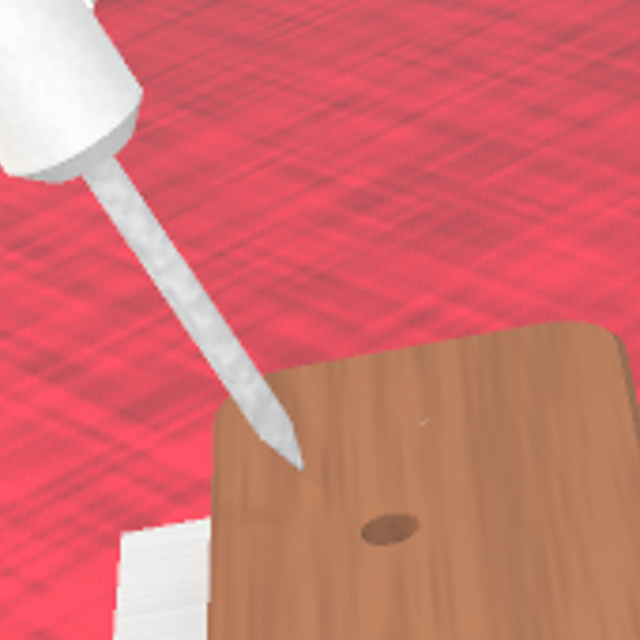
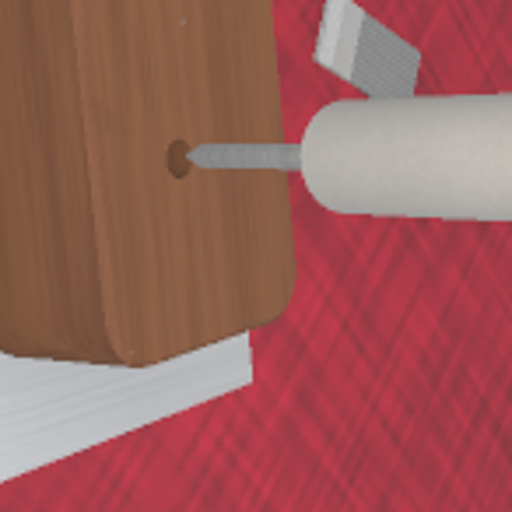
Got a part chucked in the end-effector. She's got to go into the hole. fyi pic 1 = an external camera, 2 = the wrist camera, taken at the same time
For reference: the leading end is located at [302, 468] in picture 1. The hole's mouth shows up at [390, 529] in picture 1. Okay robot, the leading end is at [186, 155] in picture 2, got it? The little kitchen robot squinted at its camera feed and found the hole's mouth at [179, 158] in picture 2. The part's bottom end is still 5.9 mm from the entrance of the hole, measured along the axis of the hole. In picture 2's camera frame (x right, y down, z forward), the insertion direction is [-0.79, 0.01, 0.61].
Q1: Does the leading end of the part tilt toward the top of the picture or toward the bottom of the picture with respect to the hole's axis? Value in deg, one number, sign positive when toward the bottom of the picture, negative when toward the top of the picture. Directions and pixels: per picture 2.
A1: 0

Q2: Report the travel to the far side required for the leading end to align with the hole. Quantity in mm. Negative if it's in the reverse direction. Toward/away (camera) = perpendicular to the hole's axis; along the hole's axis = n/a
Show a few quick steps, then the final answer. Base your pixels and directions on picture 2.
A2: Picture 2: leading end at [186, 155], hole at [179, 158]
Picture 1: leading end at [302, 468], hole at [390, 529]
Let g be the gap along the axis, d the offset away from picture 2's camera, and s the offset downward in picture 2
s ≈ -0.3 mm
In picture 2 it looks 0.8 mm out along the axis: 0.75 g + 0.66 d = 0.8
In picture 1 it looks -5.2 mm across the axis (right is positive): 0.97 d - 0.23 s = -5.2
Solving: g = 5.8 mm, d = -5.4 mm
=> 5.4

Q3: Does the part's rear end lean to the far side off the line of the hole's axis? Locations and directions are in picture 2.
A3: No
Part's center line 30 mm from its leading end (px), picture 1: [73, 129]
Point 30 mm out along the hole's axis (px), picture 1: [297, 165]
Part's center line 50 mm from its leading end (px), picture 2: [482, 157]
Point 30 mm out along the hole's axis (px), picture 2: [394, 157]
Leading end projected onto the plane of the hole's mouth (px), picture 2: [147, 156]
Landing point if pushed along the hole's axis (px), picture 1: [320, 534]

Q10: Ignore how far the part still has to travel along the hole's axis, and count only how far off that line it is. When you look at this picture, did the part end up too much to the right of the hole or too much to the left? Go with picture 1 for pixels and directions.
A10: left
